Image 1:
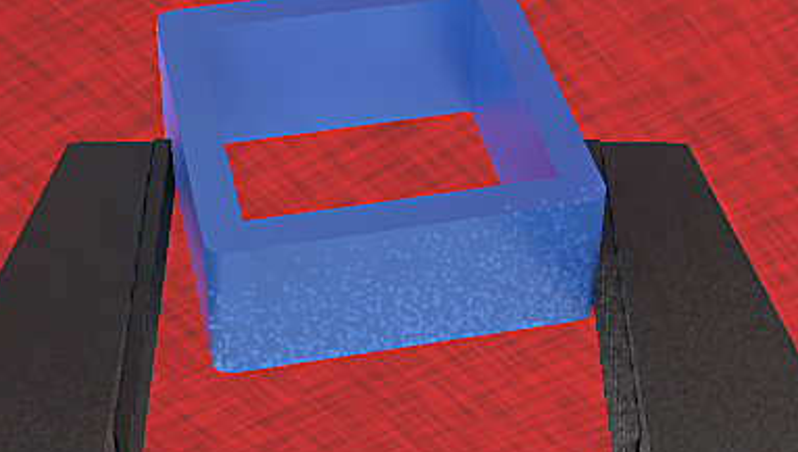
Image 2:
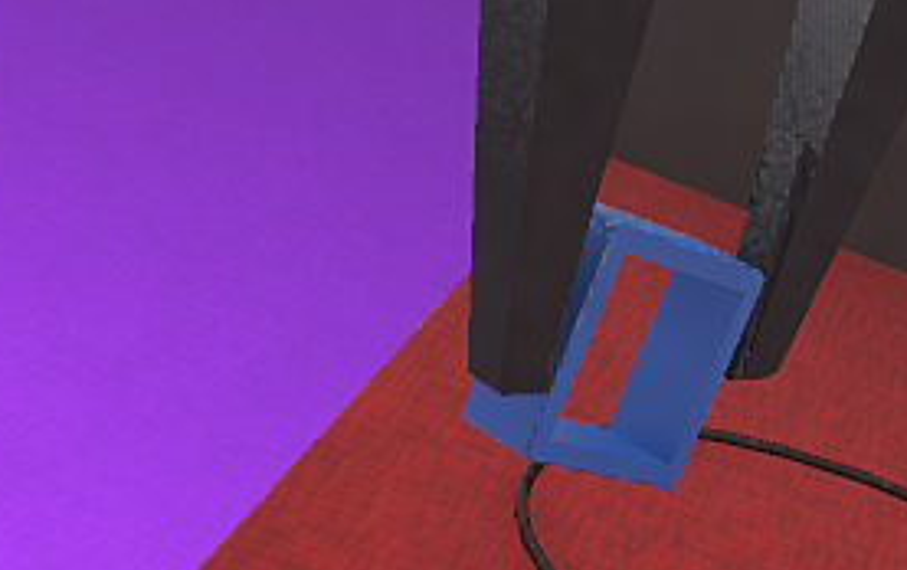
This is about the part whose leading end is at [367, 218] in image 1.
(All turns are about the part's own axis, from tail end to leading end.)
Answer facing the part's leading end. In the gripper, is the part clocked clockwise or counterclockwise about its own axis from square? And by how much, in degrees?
clockwise, 13°
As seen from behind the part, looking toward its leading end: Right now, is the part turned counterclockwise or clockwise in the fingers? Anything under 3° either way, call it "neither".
counterclockwise
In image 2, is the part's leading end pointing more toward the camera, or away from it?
toward
